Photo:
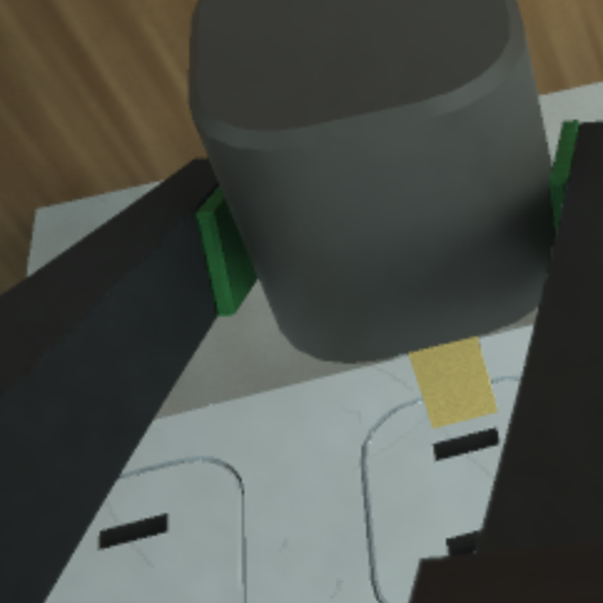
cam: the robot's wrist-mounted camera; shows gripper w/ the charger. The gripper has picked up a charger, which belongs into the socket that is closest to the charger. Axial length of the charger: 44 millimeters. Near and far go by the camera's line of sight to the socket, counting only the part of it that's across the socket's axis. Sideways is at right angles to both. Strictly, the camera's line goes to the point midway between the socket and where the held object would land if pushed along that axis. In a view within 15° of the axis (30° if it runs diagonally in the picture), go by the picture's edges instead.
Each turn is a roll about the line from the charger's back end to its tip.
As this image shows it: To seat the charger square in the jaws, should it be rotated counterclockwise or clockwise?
clockwise
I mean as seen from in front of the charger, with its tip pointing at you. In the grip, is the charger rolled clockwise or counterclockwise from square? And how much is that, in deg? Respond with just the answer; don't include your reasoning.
11.1 deg clockwise
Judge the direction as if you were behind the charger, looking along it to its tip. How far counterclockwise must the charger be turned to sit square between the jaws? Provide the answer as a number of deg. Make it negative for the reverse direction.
-11.1
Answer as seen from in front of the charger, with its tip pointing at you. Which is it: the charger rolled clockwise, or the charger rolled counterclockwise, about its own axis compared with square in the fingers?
clockwise
